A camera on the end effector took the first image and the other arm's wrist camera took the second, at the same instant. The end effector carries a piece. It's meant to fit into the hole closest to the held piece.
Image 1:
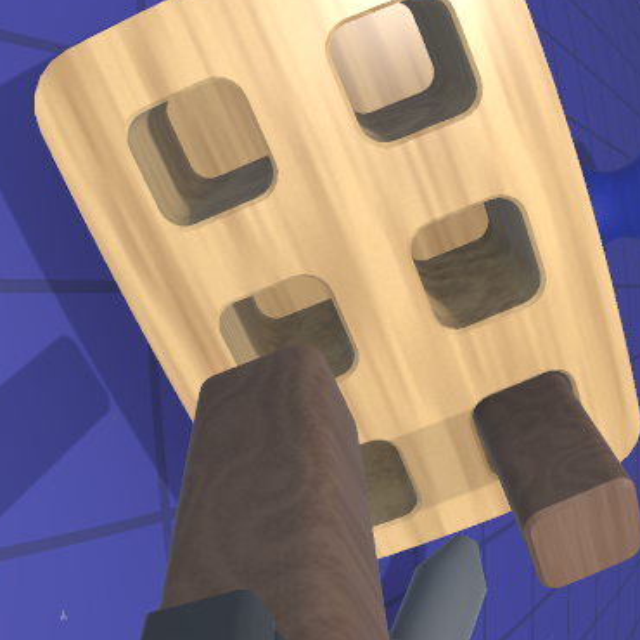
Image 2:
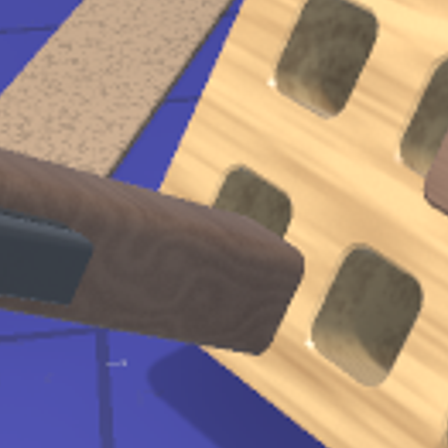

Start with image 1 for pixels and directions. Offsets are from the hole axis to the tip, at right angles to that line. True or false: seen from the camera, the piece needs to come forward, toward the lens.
False
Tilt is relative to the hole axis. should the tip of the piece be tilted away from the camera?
yes
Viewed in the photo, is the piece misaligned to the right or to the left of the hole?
Left
